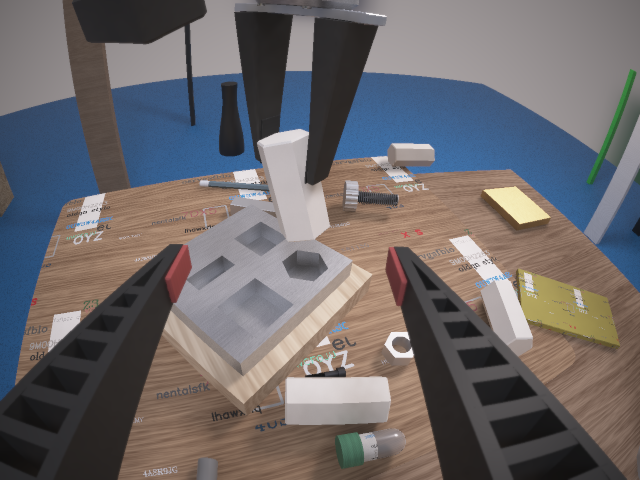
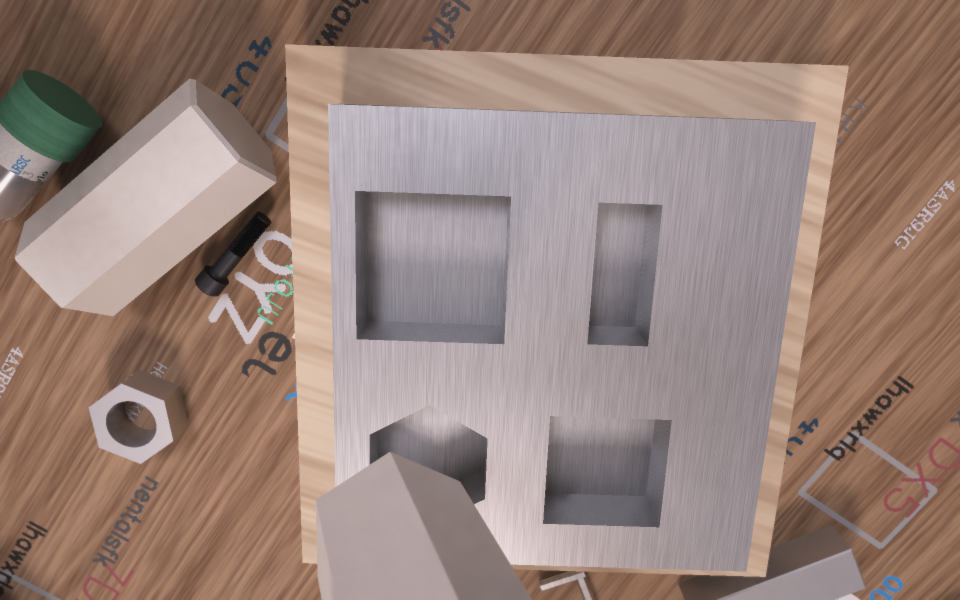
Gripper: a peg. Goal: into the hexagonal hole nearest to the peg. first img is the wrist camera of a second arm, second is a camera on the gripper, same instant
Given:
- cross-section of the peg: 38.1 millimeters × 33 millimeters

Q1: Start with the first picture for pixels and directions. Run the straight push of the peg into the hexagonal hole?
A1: No. Tilt the peg's rear end 15.3 deg to the right and 9.8 deg toward the viewer, pivoting on its tip. Move the peg 1.7 mm to the right and 12.3 mm away from the viewer. Then guide it straight in.
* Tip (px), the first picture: [305, 230]
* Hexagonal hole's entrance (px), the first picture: [305, 265]
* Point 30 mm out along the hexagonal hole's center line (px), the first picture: [306, 238]
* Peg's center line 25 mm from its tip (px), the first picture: [297, 199]
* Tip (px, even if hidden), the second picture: [388, 525]
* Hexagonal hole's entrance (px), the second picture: [428, 467]
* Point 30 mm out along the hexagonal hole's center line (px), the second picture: [420, 524]
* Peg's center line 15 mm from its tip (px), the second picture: [402, 562]
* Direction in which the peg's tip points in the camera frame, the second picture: [-0.31, -0.24, 0.92]
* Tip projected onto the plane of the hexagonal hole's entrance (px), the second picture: [408, 433]
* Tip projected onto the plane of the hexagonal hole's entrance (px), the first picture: [302, 275]
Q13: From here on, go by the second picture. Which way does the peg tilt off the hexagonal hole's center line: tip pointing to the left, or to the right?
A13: Left
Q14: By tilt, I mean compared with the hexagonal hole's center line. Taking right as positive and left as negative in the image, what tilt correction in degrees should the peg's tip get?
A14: 17.6°
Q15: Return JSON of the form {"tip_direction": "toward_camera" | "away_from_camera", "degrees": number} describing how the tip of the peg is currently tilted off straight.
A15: {"tip_direction": "away_from_camera", "degrees": 4.2}
